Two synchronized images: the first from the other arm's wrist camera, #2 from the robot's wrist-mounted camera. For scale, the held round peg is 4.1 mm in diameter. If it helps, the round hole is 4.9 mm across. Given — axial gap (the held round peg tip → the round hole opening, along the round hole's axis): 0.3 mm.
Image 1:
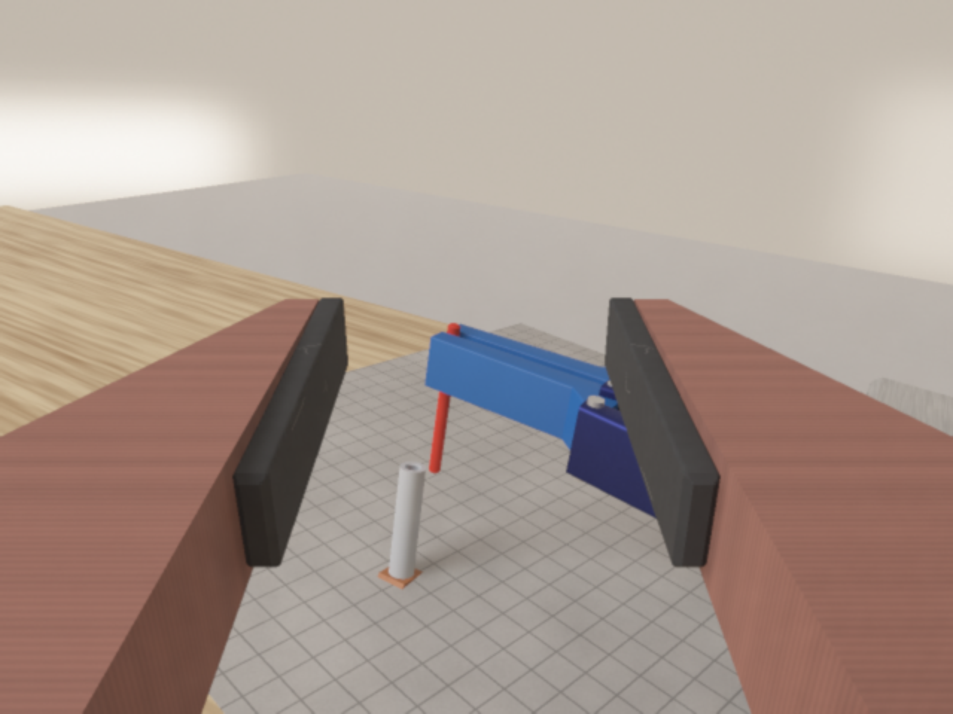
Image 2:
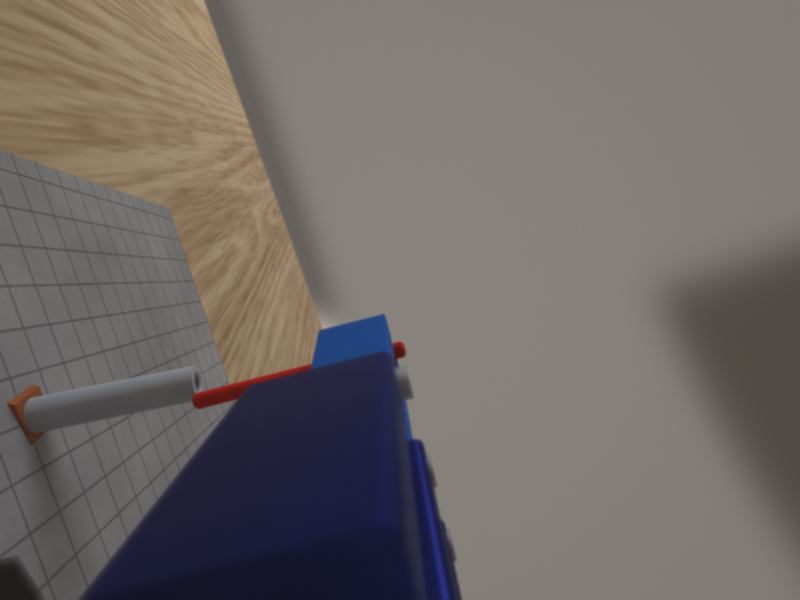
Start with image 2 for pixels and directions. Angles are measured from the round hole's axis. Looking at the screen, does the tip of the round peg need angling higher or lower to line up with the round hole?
Higher
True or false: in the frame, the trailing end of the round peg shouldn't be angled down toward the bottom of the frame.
False
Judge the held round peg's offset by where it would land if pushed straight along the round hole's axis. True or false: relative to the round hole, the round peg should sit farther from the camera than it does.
True
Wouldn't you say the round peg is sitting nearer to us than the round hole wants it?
Yes
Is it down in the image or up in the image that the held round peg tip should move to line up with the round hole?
Up
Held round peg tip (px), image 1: [434, 471]
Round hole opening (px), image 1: [413, 466]
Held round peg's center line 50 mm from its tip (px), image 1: [452, 337]
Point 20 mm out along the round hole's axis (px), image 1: [418, 413]
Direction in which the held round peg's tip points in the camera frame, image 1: [-0.14, 0.92, 0.36]
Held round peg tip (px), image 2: [194, 401]
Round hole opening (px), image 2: [198, 382]
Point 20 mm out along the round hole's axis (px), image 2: [273, 367]
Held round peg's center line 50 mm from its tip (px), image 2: [387, 353]
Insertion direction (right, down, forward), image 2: [-0.98, 0.19, -0.08]
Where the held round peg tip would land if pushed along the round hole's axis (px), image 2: [193, 402]
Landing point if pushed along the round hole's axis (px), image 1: [434, 472]
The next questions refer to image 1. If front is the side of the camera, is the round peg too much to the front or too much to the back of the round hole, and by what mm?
Too much to the front, 2.7 mm.
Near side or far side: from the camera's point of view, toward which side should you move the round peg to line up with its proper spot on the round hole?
Far side
